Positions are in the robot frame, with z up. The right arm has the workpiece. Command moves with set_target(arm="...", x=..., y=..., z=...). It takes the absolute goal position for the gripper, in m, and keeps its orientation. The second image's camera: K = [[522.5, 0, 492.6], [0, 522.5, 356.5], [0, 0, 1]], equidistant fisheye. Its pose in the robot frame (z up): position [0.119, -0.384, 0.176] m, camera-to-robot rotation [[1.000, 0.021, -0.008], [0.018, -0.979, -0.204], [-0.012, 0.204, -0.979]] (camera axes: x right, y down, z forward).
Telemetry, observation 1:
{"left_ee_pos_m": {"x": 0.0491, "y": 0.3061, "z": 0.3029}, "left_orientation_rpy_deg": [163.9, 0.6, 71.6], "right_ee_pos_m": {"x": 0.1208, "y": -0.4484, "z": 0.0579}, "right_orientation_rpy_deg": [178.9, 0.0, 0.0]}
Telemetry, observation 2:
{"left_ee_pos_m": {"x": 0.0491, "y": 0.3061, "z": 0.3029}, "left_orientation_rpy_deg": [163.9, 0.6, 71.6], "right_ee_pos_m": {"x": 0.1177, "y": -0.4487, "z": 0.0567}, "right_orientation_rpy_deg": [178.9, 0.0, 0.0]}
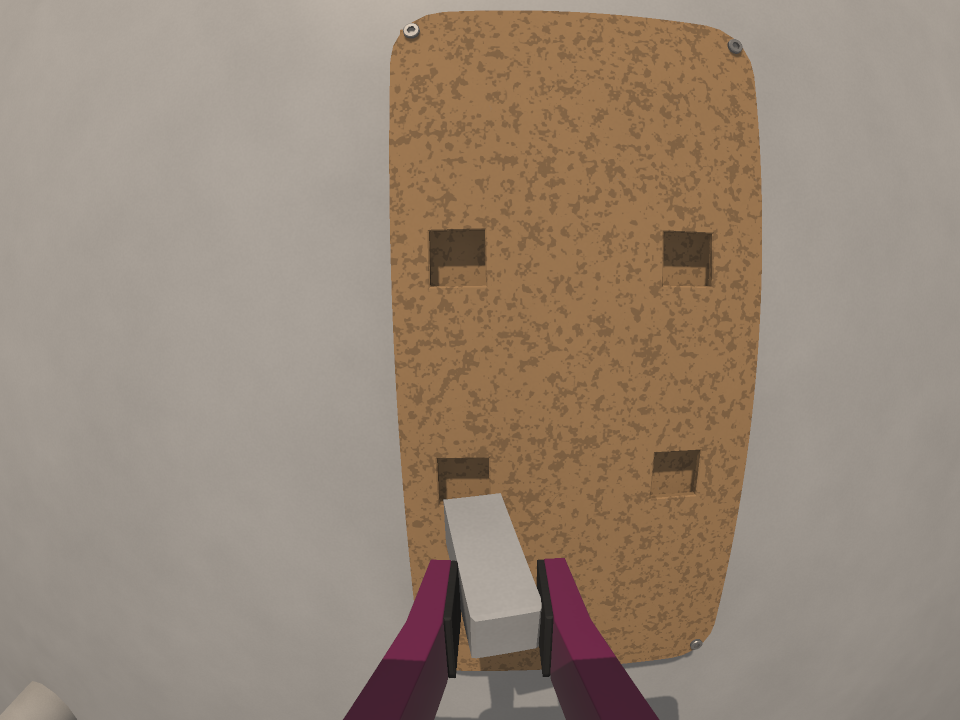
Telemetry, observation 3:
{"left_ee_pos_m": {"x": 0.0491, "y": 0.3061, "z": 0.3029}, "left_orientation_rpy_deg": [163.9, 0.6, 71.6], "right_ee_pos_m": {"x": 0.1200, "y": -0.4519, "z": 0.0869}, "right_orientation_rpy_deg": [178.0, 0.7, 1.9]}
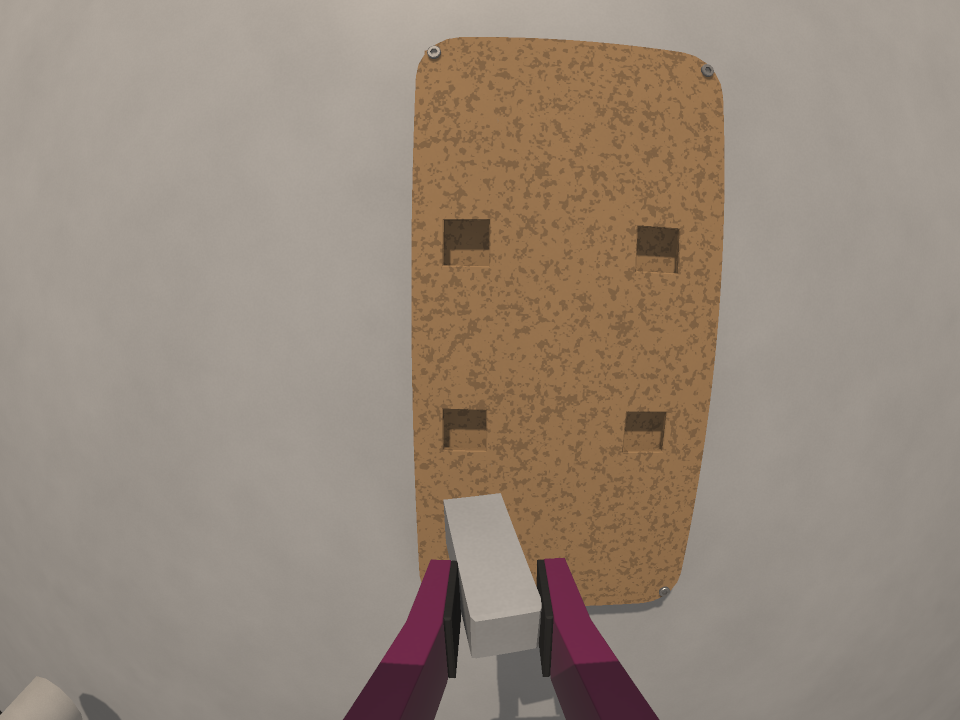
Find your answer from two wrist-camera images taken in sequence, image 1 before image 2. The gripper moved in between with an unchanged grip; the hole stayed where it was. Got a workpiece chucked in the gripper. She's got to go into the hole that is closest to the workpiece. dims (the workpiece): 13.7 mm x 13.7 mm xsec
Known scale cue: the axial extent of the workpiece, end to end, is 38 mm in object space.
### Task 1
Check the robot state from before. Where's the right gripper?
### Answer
{"x": 0.1200, "y": -0.4519, "z": 0.0869}

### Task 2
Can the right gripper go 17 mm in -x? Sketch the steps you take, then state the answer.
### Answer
Now at {"x": 0.1200, "y": -0.4519, "z": 0.0869}
Move by {"x": -0.0170, "y": 0.0000, "z": 0.0000}
x: 0.1200 - 0.0170 = 0.1030
y: -0.4519 + 0.0000 = -0.4519
z: 0.0869 + 0.0000 = 0.0869
Answer: set_target(arm="right", x=0.1030, y=-0.4519, z=0.0869)
